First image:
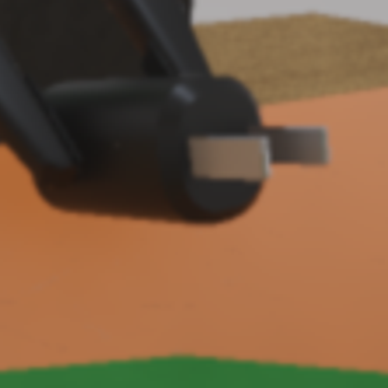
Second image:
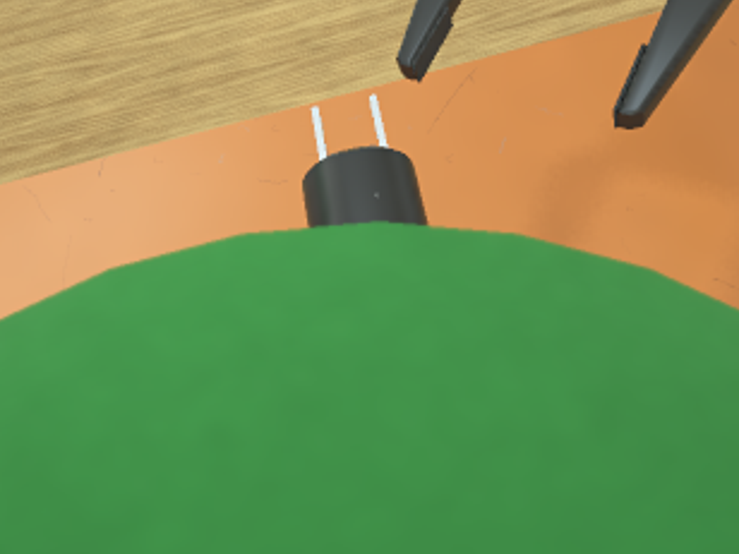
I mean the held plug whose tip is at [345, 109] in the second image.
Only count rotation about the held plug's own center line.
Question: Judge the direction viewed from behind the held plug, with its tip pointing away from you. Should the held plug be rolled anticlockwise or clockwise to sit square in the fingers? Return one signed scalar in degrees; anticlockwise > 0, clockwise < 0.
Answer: -6.2
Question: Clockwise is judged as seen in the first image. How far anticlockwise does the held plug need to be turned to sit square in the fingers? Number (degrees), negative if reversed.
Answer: 6.2
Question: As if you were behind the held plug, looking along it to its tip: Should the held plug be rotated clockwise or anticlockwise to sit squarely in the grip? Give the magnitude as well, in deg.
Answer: Clockwise, 6.2°
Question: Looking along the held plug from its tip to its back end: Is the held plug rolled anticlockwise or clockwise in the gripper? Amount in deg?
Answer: Clockwise, 6.2°
